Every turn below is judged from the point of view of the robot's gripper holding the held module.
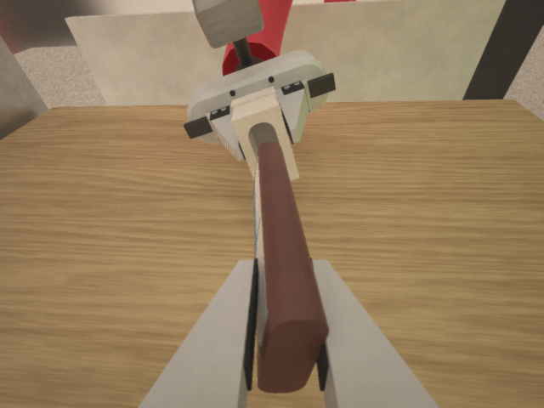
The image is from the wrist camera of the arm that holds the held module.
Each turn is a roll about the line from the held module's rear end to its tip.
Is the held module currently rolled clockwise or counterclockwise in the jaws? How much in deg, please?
clockwise, 9.2°
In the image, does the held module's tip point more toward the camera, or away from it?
away
